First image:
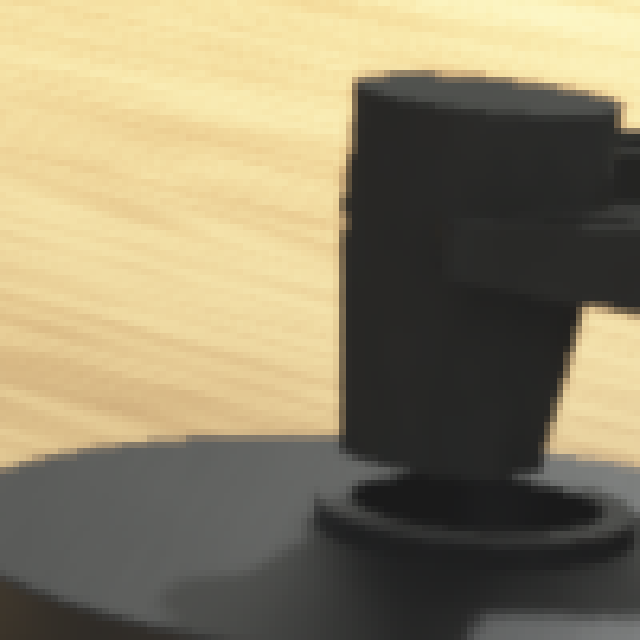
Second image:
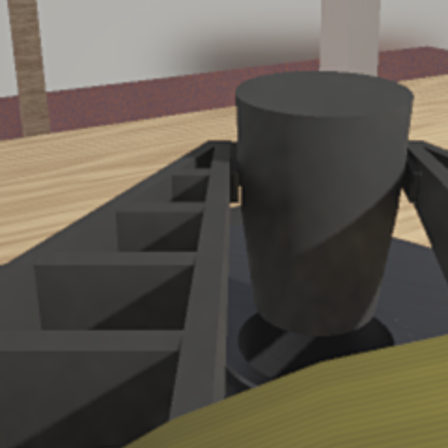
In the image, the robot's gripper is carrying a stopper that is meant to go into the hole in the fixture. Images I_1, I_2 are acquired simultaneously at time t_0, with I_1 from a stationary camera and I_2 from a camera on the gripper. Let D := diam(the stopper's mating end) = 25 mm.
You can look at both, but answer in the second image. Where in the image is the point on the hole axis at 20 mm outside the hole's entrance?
(318, 227)
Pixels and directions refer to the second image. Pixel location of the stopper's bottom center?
(314, 300)
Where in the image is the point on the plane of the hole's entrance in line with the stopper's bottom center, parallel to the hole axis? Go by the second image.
(313, 325)
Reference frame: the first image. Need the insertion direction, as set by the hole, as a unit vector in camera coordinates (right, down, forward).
[-0.03, 0.93, 0.36]
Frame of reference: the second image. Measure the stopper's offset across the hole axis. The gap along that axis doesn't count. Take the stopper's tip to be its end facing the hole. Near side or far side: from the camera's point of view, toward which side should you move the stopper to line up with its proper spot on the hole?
Near side
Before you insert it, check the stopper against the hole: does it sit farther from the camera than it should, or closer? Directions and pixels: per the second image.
Farther
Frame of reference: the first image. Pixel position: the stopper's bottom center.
(440, 456)
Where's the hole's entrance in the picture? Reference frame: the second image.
(315, 339)
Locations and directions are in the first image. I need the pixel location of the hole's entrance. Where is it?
(476, 502)
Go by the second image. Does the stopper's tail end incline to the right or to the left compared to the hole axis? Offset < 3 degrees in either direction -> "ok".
ok
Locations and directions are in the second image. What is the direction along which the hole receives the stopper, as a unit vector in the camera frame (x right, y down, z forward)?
[0.01, 0.95, 0.32]
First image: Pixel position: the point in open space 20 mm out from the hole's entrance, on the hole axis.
(496, 306)
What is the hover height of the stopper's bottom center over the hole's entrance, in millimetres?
5
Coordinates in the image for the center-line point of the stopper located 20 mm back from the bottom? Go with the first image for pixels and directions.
(466, 257)
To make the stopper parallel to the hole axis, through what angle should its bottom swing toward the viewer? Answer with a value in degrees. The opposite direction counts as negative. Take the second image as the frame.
+2.2
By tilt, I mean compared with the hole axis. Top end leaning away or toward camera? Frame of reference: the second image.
toward
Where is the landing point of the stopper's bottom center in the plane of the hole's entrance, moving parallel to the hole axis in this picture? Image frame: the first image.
(435, 502)
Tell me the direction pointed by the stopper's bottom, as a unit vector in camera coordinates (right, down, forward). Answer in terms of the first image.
[-0.07, 0.94, 0.34]
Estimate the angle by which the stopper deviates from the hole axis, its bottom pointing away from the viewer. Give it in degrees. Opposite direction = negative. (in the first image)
-1.4
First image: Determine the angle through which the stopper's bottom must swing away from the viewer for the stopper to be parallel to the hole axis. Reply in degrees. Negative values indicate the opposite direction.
+1.4
